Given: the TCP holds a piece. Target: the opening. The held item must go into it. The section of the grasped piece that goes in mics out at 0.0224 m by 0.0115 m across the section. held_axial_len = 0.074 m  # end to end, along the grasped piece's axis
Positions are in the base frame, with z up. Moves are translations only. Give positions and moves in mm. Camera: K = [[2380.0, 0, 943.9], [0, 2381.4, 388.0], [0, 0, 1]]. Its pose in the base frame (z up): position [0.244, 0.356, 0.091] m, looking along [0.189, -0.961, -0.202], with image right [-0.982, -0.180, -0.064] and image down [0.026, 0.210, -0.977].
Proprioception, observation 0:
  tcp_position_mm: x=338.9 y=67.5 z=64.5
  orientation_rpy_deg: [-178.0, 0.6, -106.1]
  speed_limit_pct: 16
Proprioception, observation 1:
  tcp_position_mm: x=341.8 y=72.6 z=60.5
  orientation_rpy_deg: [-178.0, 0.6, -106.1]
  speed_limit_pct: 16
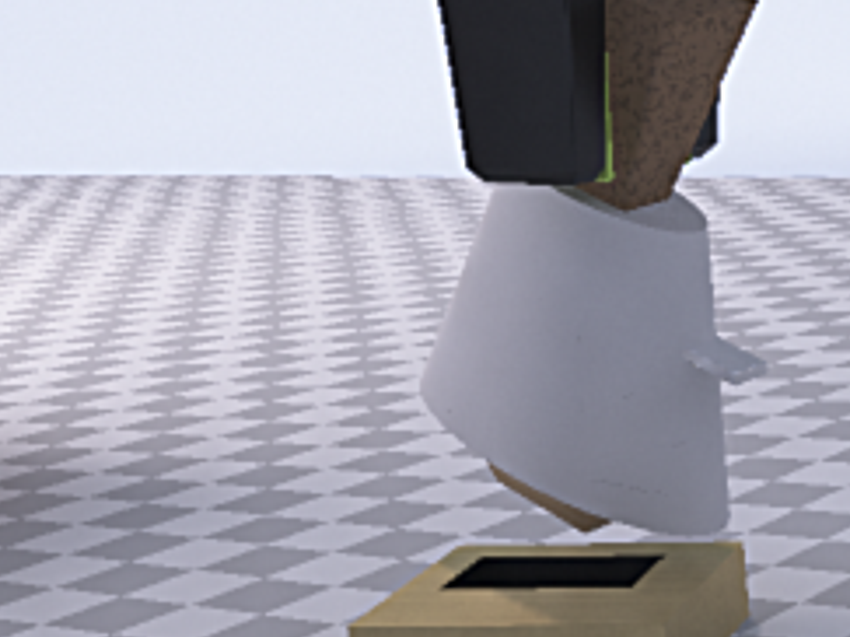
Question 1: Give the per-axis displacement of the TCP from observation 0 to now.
x=2.9 y=5.1 z=-4.0
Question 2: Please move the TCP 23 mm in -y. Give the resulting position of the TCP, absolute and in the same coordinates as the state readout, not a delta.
x=341.8 y=49.6 z=60.5
